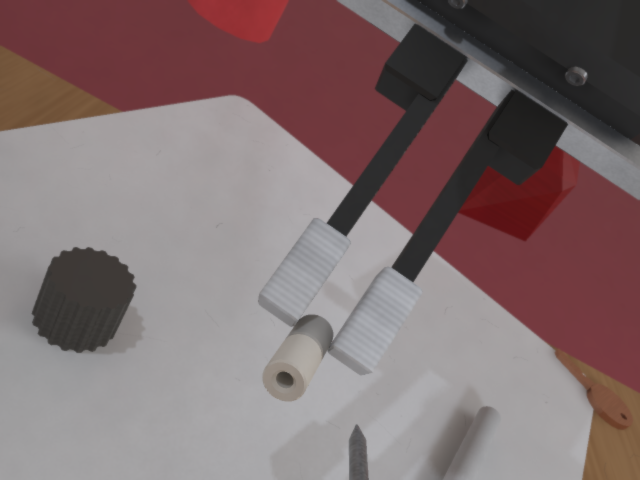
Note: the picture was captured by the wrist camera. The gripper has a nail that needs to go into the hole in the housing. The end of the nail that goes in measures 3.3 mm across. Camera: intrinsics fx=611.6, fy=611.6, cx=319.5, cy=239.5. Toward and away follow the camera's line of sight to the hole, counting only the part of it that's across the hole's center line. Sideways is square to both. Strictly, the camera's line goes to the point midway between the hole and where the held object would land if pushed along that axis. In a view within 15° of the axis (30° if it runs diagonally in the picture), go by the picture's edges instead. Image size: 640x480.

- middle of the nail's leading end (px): (356, 425)
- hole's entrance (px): (283, 381)
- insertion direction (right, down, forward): [0.25, -0.28, 0.92]
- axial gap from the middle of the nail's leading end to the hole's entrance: 2.2 mm
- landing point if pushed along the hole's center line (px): (359, 418)
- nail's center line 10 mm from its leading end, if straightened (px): (345, 457)
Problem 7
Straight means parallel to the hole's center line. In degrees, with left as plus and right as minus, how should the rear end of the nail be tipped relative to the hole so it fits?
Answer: +12.5°
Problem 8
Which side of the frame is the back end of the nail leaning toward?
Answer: Right
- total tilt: 13.0 degrees
